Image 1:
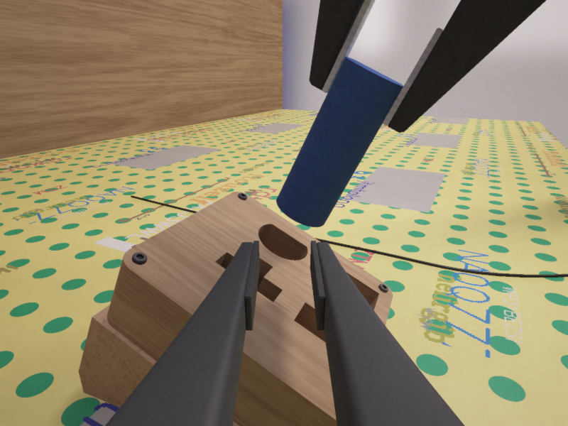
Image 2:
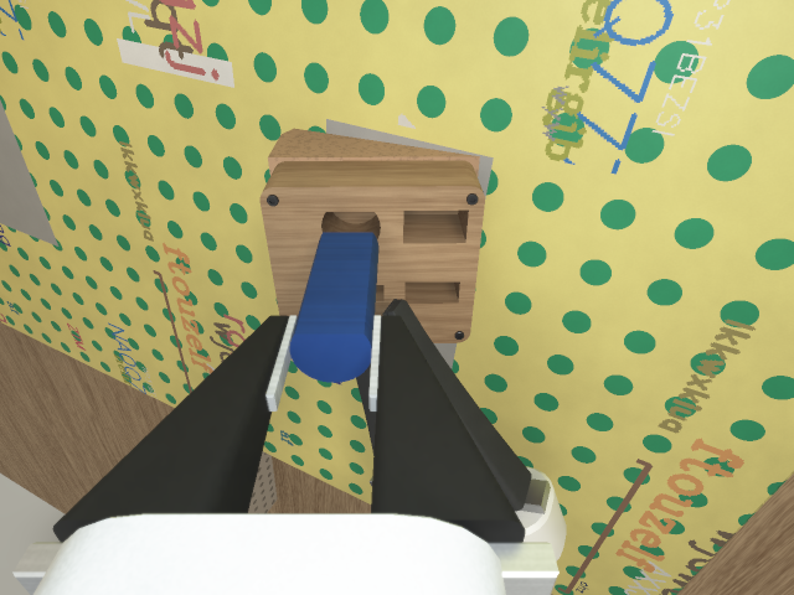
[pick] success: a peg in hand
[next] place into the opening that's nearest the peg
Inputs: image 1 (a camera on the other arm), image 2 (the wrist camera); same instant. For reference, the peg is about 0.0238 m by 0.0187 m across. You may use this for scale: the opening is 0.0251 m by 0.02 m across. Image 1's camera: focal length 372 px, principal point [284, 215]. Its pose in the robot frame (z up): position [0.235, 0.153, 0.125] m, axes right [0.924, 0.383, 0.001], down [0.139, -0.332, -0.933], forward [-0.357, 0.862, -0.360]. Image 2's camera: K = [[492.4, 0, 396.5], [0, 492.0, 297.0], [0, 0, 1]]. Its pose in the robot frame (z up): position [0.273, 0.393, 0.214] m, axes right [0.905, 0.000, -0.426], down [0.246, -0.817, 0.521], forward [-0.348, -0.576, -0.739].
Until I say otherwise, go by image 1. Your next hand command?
It's lined up and straight, so push it straight in.
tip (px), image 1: [301, 210]
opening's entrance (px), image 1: [283, 241]
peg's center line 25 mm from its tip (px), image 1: [326, 161]
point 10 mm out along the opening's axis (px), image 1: [292, 224]
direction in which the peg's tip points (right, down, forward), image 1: [-0.40, 0.79, 0.46]
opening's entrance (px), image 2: [351, 227]
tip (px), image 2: [348, 248]
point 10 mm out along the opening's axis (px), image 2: [349, 239]
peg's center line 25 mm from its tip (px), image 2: [343, 282]
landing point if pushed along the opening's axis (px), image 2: [351, 226]
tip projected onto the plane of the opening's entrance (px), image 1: [284, 241]
